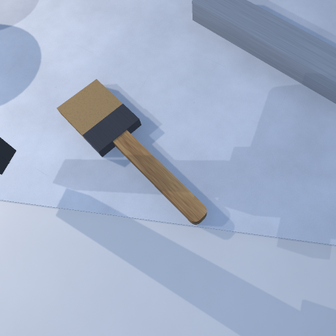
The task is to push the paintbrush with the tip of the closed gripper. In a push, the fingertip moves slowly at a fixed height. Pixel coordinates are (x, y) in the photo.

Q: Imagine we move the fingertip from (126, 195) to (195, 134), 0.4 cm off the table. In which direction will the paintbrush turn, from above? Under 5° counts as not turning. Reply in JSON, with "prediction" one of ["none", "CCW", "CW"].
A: {"prediction": "CCW"}
